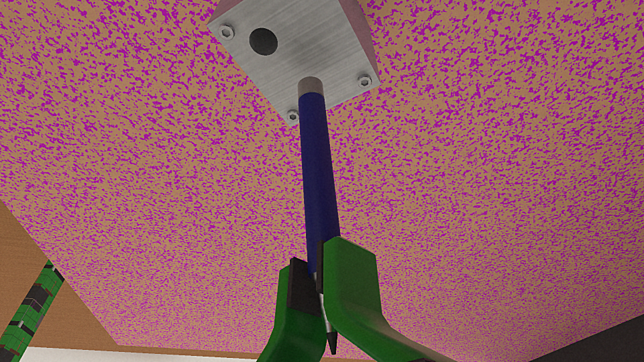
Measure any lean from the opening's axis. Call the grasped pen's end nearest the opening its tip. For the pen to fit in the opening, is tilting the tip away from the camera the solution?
Yes
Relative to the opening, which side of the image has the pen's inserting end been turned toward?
Left
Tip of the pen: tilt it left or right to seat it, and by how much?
Right by 7°
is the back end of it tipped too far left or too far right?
right
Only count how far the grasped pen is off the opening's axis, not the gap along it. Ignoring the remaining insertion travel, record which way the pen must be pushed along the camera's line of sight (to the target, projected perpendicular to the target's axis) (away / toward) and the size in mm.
Toward, 9.2 mm
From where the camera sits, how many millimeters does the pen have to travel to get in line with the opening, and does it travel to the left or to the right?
20.7 mm, to the left
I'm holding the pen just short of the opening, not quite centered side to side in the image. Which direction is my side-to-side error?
Rightward.
